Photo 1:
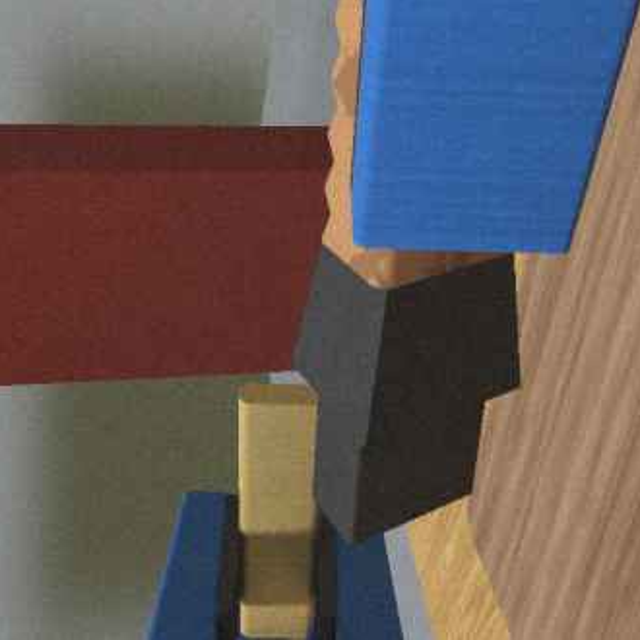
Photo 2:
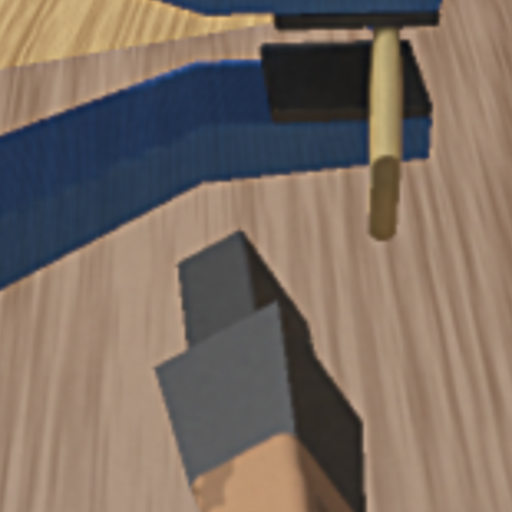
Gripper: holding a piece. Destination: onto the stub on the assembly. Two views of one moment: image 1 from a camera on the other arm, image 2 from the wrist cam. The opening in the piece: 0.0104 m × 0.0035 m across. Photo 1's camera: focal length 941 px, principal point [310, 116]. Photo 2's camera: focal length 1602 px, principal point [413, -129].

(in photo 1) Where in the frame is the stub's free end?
[283, 394]
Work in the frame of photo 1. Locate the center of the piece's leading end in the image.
[392, 495]
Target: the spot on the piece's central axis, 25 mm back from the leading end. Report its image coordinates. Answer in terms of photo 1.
[416, 265]
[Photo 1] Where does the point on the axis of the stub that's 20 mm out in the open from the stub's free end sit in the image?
[287, 250]
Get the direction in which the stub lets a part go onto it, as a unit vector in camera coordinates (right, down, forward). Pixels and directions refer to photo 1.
[-0.04, 0.83, 0.55]
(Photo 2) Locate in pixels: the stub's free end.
[384, 198]
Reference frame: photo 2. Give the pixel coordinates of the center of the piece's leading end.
[244, 293]
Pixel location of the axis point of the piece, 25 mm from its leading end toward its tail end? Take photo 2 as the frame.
[277, 492]
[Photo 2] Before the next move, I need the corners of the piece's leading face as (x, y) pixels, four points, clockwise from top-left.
[174, 262], [241, 226], [310, 324], [246, 358]
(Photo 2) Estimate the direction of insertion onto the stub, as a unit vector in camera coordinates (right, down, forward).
[-0.01, -0.39, 0.92]
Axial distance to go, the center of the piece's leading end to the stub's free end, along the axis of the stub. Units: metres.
0.001 m
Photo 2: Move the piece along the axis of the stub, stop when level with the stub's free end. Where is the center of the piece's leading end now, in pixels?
[245, 284]
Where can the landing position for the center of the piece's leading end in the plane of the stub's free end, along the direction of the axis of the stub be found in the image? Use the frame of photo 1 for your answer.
[391, 504]
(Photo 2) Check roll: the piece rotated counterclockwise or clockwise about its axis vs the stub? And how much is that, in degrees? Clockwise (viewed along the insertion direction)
Counterclockwise, 30°
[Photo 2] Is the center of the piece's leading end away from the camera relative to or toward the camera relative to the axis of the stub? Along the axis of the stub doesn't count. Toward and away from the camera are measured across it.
Away
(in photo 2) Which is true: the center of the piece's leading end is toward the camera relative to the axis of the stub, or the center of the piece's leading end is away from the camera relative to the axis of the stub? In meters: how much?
Away, 0.011 m
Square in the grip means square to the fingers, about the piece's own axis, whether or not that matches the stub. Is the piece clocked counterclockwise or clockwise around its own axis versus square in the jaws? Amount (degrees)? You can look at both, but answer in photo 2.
Counterclockwise, 30°
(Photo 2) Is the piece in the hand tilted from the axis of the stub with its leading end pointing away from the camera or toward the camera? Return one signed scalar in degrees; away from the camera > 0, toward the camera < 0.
0
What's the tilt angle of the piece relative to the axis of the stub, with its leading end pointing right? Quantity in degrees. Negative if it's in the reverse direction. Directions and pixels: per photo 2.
-11
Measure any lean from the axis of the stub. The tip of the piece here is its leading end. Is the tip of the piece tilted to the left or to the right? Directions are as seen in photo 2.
The tip is tilted to the left.
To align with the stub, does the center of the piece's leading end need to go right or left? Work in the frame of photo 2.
Right
